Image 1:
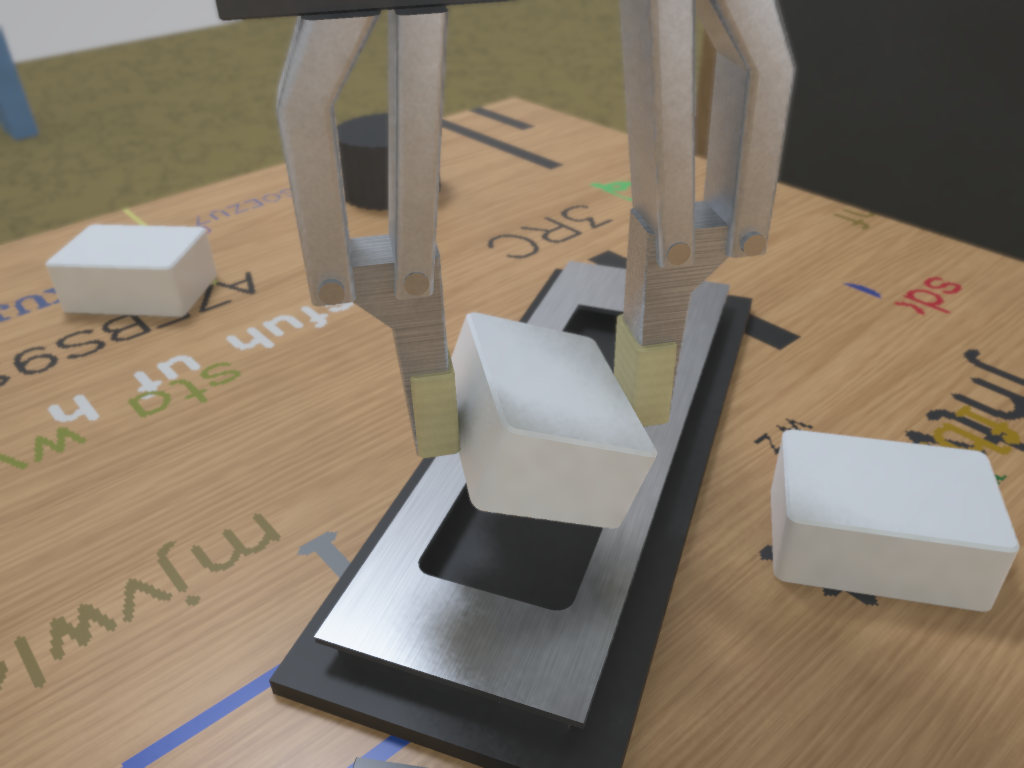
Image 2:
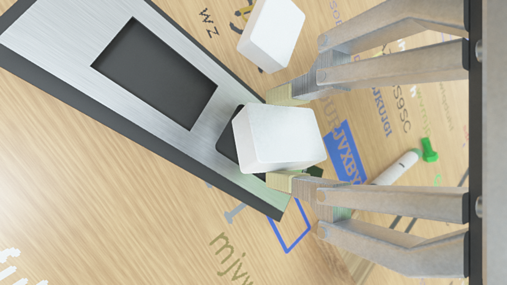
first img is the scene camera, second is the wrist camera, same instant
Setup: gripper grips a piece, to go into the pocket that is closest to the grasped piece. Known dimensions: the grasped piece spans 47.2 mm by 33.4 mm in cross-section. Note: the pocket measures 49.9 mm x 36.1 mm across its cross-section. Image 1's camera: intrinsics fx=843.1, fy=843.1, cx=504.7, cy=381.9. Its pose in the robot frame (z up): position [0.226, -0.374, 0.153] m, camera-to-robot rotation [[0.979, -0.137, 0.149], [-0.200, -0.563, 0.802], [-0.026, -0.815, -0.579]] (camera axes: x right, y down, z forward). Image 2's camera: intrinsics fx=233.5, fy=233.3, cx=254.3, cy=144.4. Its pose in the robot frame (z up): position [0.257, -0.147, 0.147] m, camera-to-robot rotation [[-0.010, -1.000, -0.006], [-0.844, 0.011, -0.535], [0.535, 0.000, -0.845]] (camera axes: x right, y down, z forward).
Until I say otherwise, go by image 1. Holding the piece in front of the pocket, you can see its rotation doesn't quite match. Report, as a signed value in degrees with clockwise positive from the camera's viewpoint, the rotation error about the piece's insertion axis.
-32 degrees
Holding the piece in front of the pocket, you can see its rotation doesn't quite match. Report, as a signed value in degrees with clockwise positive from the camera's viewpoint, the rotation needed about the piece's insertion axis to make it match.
+32 degrees
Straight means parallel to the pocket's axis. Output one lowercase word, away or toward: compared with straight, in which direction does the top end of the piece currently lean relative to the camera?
away
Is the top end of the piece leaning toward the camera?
No
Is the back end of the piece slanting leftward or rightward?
It slants rightward.
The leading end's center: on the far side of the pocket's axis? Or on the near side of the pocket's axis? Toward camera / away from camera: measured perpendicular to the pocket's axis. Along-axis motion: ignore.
far side
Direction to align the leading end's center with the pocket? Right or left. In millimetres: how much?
0 mm
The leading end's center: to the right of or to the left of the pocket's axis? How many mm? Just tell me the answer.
0 mm
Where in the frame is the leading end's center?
(524, 451)
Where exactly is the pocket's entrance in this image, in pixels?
(527, 514)
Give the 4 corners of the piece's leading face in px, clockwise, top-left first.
(443, 383), (563, 406), (618, 529), (474, 509)
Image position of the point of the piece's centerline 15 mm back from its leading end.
(547, 396)
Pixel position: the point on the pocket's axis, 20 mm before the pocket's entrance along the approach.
(526, 449)
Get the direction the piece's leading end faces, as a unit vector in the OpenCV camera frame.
[-0.33, 0.82, 0.46]
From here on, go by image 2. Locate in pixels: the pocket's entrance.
(255, 144)
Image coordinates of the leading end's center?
(270, 145)
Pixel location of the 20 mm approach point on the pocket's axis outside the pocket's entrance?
(272, 145)
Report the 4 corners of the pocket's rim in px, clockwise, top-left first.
(240, 101), (289, 142), (269, 185), (212, 148)
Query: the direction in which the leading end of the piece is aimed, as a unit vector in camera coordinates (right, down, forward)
[-0.47, 0.36, 0.80]
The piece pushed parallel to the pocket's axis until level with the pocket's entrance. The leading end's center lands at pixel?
(253, 145)
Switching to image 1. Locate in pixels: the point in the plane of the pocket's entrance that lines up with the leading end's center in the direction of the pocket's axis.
(525, 511)
